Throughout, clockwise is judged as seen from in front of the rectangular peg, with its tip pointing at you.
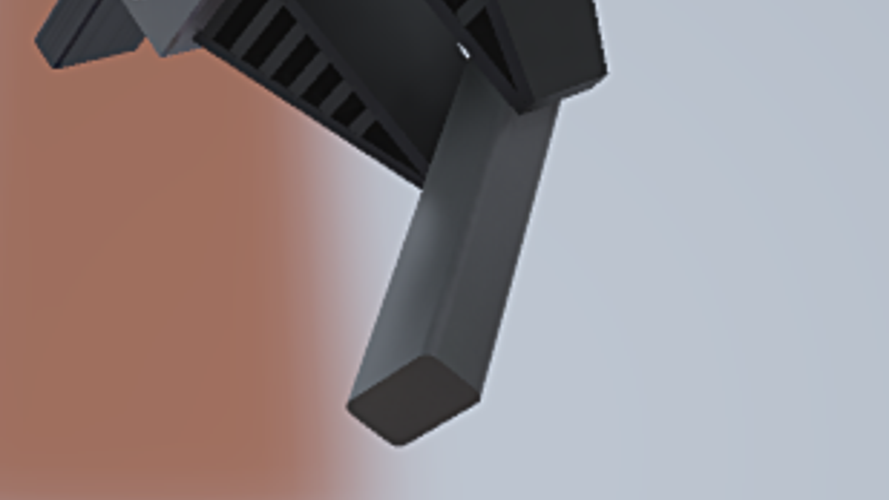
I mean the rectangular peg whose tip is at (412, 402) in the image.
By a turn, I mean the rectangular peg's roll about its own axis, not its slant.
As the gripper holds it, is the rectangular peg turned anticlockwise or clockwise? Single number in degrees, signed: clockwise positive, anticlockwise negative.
5
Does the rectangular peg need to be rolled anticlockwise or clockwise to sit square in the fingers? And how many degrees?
5° anticlockwise
